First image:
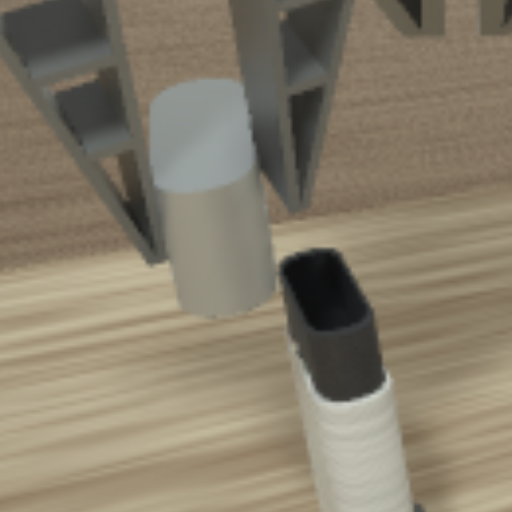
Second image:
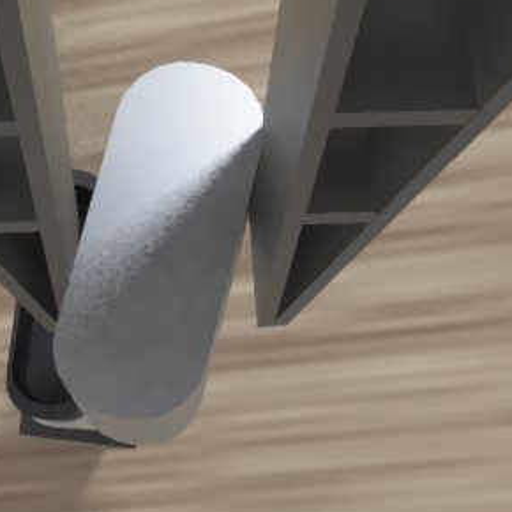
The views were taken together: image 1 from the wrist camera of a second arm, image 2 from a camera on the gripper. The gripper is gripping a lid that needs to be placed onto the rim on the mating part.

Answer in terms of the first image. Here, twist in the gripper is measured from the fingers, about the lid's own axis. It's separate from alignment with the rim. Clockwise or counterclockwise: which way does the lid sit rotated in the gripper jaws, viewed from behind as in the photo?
Clockwise
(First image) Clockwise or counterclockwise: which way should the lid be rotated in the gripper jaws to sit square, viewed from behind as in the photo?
Counterclockwise
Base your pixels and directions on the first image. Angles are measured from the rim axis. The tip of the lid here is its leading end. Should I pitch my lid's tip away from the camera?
No.
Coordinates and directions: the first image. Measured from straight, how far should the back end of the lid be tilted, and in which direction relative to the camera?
7°, away from the camera
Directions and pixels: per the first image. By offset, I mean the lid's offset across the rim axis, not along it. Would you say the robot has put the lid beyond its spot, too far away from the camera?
No
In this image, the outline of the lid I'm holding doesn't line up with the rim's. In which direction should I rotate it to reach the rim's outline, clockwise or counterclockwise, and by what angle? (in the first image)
Counterclockwise, 7°.
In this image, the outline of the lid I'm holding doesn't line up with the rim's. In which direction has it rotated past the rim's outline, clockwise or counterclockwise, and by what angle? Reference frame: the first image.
Clockwise, 7°.
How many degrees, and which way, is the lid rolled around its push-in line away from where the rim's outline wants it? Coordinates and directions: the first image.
7° clockwise.
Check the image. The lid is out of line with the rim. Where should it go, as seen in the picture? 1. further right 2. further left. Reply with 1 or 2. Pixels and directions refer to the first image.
1
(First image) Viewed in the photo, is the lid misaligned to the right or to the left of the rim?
Left
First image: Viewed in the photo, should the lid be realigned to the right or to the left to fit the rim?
Right
